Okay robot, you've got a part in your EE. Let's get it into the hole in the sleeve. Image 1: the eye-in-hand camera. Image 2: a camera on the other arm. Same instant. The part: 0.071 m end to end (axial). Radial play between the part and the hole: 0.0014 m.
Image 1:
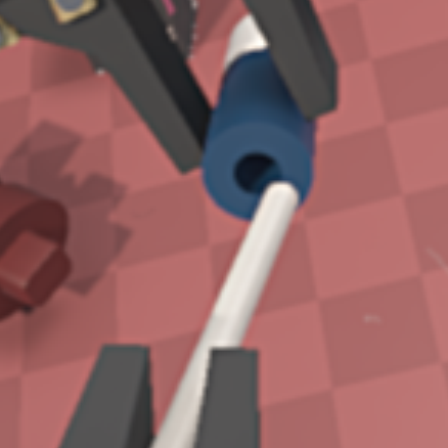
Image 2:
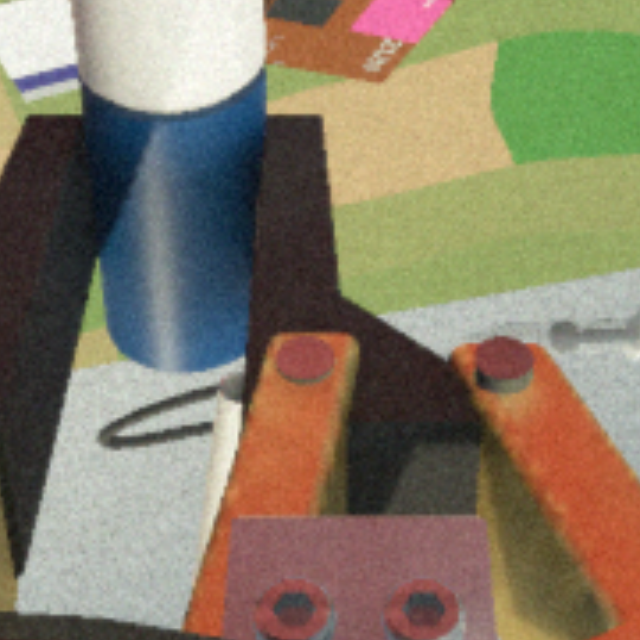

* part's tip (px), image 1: (281, 198)
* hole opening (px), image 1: (257, 173)
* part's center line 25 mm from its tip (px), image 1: (243, 289)
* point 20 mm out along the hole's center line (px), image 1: (248, 238)
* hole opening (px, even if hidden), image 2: (190, 311)
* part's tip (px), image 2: (240, 388)
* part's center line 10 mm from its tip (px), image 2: (231, 455)
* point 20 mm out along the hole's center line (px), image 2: (200, 445)
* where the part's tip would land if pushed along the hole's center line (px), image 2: (236, 310)
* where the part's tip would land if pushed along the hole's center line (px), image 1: (285, 163)
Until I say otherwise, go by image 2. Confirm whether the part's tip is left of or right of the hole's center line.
right
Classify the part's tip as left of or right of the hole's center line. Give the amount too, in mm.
4.9 mm right
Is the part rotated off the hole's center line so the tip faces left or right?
right
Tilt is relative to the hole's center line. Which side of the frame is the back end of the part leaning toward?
Left
